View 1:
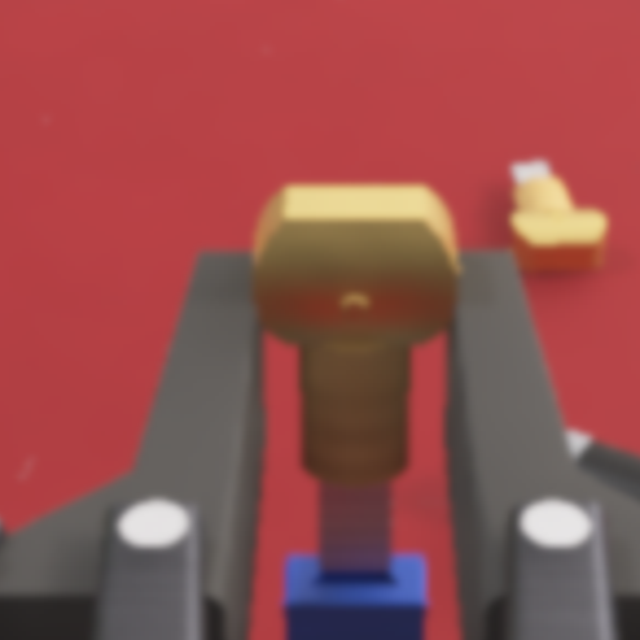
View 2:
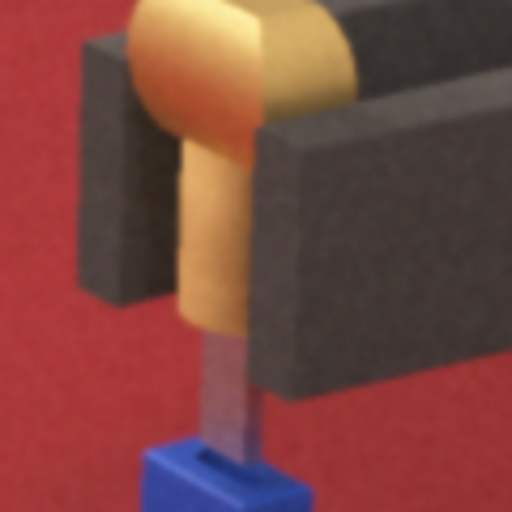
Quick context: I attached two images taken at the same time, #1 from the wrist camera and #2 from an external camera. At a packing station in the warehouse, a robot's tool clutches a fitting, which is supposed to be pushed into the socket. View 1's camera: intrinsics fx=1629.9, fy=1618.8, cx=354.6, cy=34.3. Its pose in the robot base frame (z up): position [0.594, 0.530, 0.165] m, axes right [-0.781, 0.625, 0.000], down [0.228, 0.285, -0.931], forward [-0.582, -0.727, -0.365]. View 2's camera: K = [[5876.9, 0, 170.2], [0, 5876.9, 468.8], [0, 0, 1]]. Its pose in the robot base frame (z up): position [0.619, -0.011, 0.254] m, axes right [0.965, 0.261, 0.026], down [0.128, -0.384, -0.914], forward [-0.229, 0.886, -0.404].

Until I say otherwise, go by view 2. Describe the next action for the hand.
It's lined up and straight, so push it straight in.
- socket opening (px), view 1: (355, 577)
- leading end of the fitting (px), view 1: (355, 565)
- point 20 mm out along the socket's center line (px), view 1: (355, 408)
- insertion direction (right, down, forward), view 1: [0.00, 0.93, 0.36]
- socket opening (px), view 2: (227, 467)
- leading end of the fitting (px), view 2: (228, 451)
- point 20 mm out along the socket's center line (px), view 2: (234, 245)
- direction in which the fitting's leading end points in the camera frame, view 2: [-0.03, 0.91, 0.40]
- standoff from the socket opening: 1.5 mm
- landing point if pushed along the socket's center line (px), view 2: (227, 467)
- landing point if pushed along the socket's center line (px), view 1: (355, 577)
